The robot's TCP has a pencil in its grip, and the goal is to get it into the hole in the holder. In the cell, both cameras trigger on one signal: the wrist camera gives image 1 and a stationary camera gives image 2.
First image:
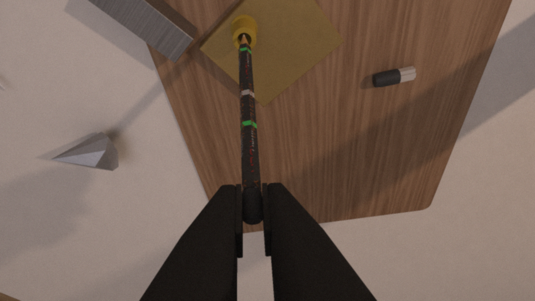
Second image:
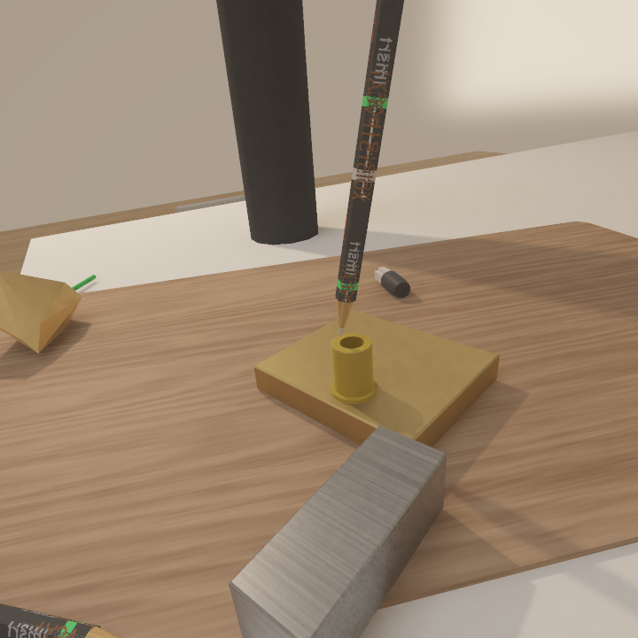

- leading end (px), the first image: [243, 35]
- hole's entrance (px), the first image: [244, 40]
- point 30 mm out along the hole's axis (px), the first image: [244, 56]
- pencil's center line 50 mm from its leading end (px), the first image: [246, 78]
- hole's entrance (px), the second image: [351, 342]
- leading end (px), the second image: [339, 335]
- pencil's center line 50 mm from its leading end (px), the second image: [356, 222]
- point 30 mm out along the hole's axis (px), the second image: [348, 279]
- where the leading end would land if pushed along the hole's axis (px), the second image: [340, 343]
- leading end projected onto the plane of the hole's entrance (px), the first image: [243, 33]
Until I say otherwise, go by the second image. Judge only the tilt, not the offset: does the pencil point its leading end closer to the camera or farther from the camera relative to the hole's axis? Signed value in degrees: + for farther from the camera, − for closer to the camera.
-1.8
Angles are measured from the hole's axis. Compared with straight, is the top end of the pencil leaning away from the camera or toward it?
Away
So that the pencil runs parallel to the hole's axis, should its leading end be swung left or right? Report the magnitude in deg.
right, 10.7 degrees
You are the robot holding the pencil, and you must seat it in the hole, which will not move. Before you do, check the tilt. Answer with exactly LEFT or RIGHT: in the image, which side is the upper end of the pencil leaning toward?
RIGHT
